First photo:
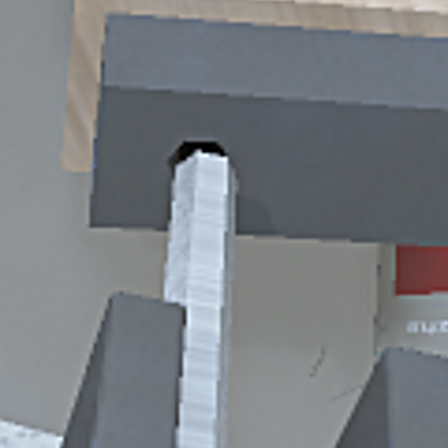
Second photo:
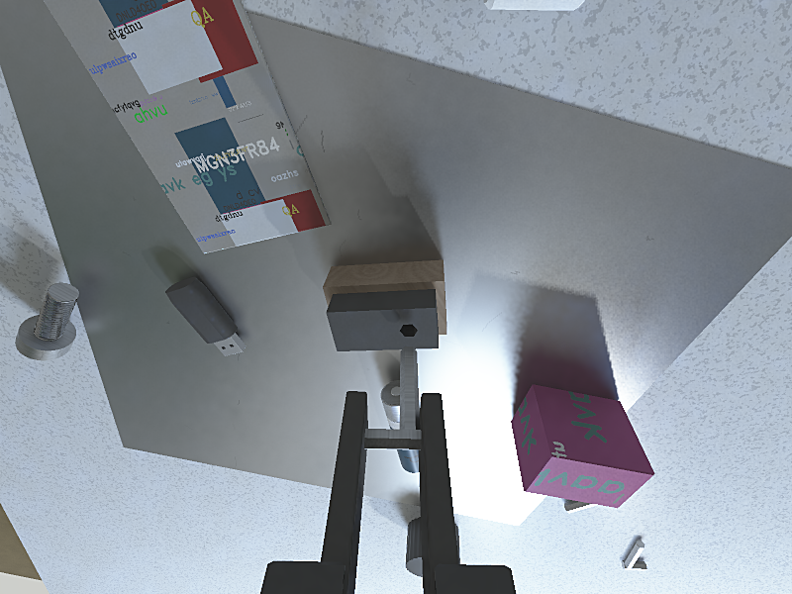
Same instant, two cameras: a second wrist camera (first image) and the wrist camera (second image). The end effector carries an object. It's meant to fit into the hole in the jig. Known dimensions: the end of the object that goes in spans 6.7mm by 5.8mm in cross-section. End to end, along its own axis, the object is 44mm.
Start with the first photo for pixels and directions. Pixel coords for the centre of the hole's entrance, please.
[199, 163]

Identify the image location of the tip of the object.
[206, 171]

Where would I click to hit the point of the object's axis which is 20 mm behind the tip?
[196, 316]

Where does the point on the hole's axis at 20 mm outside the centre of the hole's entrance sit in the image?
[202, 300]

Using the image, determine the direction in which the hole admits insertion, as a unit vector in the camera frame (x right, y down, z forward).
[-0.06, -0.58, 0.81]

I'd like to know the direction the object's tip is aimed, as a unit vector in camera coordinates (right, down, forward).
[0.01, -0.57, 0.82]

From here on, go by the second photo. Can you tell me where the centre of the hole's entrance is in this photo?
[408, 330]

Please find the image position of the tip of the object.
[408, 350]

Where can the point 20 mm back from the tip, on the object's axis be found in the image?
[409, 389]

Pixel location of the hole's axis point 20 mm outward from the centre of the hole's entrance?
[405, 366]

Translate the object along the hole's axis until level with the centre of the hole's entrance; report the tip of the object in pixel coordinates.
[409, 339]

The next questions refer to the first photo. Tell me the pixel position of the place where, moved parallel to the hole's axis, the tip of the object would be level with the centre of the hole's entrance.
[205, 129]

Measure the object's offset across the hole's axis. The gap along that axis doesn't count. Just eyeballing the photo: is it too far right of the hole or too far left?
It's too far right.

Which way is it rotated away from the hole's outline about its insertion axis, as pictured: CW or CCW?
CW

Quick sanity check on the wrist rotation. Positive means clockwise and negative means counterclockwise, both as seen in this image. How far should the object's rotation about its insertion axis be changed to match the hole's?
-8°

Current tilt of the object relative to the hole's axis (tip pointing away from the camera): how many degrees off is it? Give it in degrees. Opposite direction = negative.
0

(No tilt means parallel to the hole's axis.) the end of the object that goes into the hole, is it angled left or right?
right

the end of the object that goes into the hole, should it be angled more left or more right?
left

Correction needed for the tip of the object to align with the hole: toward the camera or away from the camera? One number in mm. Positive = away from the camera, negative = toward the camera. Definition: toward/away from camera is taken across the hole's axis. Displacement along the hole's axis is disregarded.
5.1
